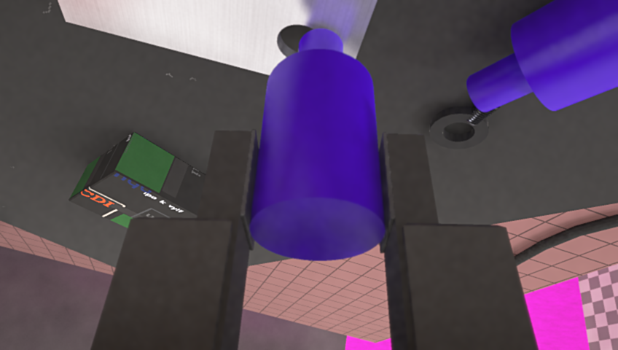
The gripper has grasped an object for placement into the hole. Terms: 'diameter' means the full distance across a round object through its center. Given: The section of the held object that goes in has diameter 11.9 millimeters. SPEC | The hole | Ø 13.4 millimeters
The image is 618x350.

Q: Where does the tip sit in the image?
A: (320, 46)

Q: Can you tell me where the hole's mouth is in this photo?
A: (300, 44)

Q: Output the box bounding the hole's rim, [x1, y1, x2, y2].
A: [276, 24, 324, 63]

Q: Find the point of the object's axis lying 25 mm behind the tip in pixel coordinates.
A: (319, 115)

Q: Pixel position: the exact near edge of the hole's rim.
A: (305, 25)

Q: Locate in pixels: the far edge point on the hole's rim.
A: (296, 62)

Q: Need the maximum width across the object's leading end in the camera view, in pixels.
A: 42 px

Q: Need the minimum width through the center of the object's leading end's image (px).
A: 34 px

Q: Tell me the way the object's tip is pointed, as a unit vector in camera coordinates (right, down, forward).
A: [0.03, -0.81, 0.58]

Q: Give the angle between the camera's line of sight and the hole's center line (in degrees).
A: 42 deg

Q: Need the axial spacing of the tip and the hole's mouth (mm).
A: 1 mm

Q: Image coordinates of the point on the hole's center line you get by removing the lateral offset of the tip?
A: (299, 47)

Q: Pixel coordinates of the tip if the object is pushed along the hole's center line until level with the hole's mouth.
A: (321, 43)

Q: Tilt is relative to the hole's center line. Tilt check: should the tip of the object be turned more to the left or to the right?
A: right

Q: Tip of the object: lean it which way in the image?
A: Right

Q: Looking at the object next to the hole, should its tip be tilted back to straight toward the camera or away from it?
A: Its tip should be tilted back toward the camera.

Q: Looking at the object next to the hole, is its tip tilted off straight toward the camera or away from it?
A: Its tip is tilted off away from the camera.

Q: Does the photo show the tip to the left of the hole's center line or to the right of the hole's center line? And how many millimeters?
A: right, 5 mm

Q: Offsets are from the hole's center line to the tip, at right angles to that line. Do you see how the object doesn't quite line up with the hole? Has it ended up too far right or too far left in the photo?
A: It's ended up too far right.

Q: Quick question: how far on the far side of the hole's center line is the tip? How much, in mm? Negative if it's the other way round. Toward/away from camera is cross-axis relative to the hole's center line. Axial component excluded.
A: -3
